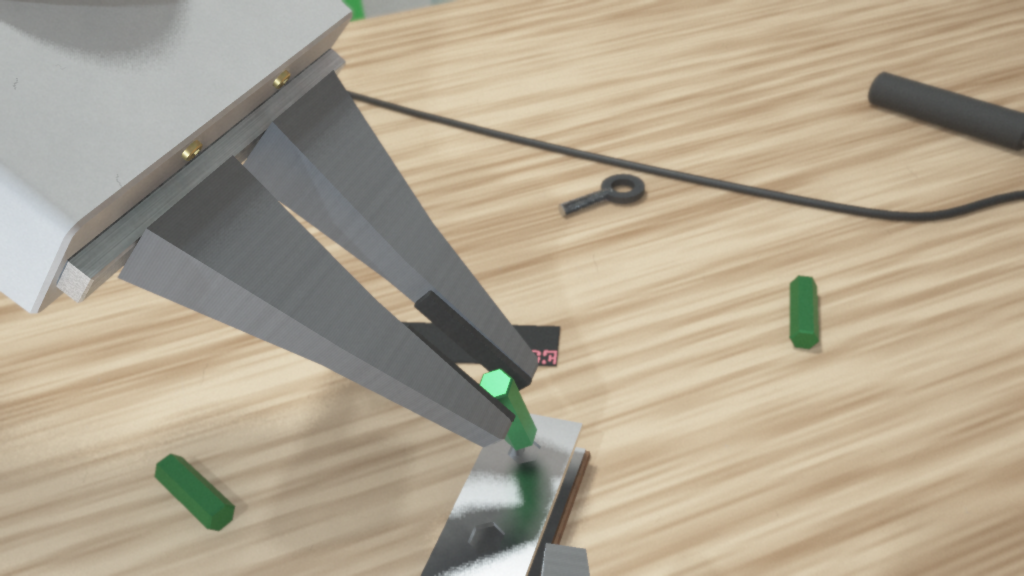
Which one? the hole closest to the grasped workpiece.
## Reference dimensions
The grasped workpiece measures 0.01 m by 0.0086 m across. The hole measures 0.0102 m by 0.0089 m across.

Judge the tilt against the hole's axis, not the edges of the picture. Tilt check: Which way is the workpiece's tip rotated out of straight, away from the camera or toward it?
The tip is rotated 14° away from the camera.

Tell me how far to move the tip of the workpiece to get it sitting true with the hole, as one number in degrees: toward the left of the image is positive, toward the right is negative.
8°
